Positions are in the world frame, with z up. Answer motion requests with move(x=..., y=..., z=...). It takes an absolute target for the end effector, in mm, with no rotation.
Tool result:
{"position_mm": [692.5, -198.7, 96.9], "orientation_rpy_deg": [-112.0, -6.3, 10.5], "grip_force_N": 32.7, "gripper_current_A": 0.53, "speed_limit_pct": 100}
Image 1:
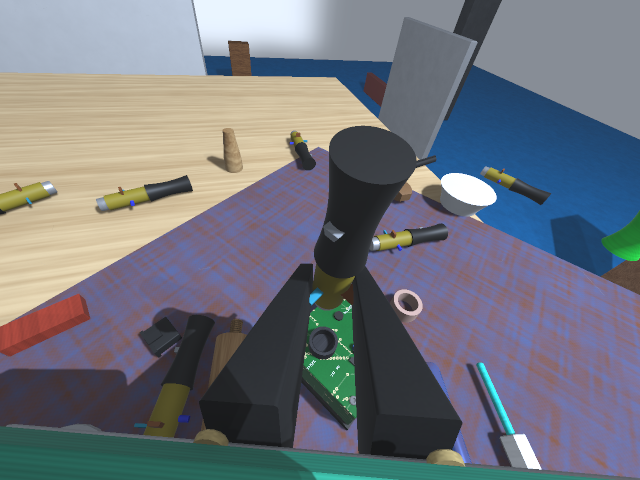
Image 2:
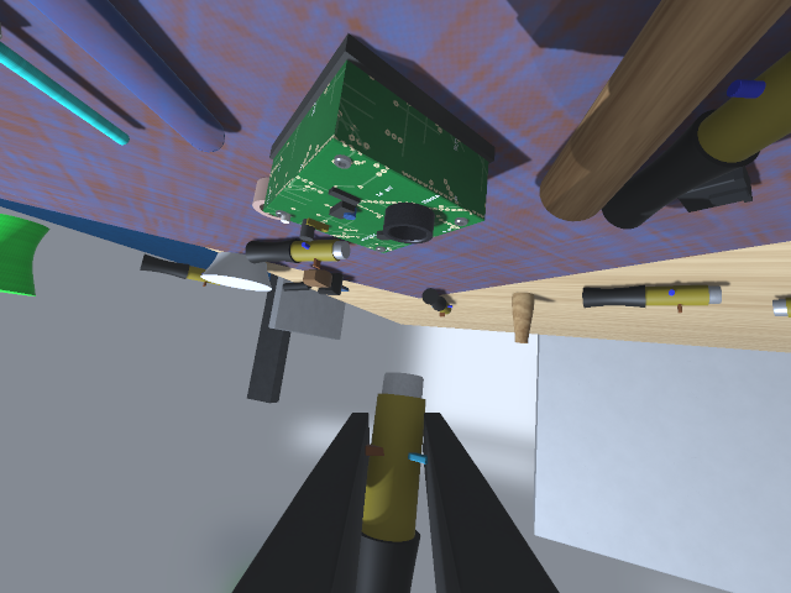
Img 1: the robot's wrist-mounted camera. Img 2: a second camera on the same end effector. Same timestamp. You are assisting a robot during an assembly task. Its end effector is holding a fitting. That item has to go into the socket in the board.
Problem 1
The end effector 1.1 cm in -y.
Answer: move(x=692.5, y=-209.7, z=96.9)
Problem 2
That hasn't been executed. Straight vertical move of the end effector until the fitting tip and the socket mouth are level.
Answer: move(x=692.5, y=-198.7, z=51.6)
